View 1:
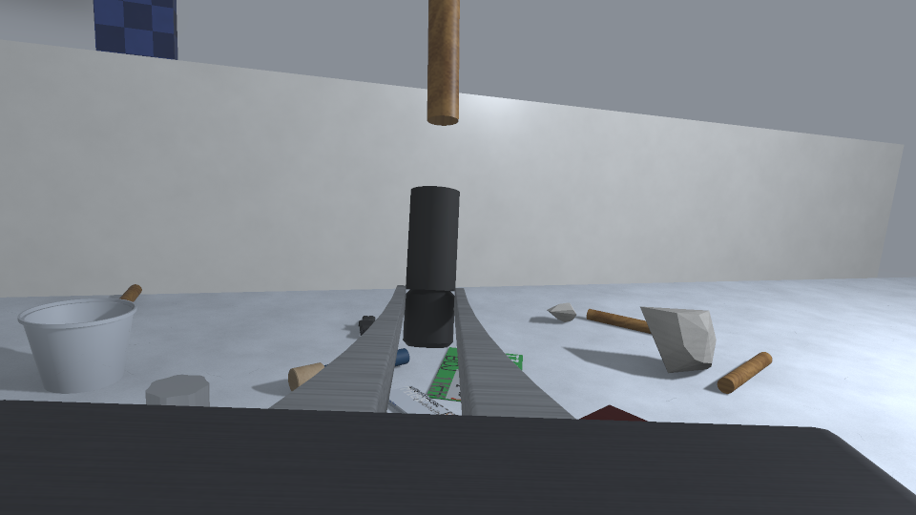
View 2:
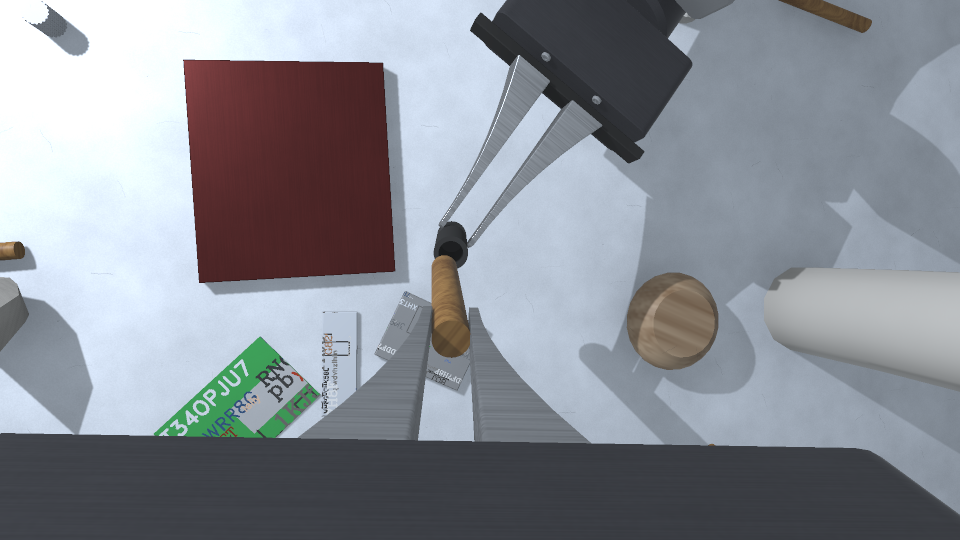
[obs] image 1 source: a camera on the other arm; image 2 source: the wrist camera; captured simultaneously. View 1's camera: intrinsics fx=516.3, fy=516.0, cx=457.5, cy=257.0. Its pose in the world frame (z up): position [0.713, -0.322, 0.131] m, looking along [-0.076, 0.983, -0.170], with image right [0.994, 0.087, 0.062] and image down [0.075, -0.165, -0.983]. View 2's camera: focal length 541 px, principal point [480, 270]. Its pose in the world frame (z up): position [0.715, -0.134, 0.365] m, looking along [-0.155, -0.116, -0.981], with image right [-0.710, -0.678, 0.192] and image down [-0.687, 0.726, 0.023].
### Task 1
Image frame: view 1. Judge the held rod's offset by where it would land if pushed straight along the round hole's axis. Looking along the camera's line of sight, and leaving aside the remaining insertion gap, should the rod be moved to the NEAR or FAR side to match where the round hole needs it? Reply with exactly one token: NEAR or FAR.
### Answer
NEAR
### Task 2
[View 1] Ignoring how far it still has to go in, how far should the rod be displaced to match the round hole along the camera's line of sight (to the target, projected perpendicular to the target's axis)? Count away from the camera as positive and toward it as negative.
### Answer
-2.4 mm
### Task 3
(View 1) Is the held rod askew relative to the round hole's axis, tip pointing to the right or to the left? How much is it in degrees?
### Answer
right, 2.1°
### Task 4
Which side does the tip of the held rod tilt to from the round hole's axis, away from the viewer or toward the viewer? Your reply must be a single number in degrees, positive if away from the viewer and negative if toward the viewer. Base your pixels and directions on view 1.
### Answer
+1.5
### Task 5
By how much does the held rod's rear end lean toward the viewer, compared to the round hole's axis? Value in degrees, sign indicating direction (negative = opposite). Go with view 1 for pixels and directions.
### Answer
+1.5
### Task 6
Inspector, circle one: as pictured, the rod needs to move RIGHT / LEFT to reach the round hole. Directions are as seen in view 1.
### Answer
Left
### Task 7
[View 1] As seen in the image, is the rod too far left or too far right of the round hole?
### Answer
Too far right
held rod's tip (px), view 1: [442, 120]
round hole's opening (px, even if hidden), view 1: [435, 191]
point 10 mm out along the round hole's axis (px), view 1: [436, 160]
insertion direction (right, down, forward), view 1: [-0.04, 1.00, -0.08]
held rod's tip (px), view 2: [444, 267]
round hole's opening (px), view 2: [450, 253]
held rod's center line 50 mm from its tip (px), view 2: [447, 303]
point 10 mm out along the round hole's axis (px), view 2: [450, 257]
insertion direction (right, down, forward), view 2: [-0.04, -0.23, 0.97]
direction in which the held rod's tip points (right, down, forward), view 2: [-0.09, -0.23, 0.97]
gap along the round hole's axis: 24.0 mm
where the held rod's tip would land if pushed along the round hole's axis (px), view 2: [445, 255]
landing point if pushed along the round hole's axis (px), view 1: [439, 193]
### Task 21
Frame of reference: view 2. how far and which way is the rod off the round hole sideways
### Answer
2.5 mm left
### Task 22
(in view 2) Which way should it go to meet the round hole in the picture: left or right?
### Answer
Right
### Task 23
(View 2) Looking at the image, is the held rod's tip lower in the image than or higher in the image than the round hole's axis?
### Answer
lower
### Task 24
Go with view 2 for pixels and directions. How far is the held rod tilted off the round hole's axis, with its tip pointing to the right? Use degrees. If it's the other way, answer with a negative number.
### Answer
-2.6
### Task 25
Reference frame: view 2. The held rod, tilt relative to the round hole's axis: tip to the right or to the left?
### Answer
left
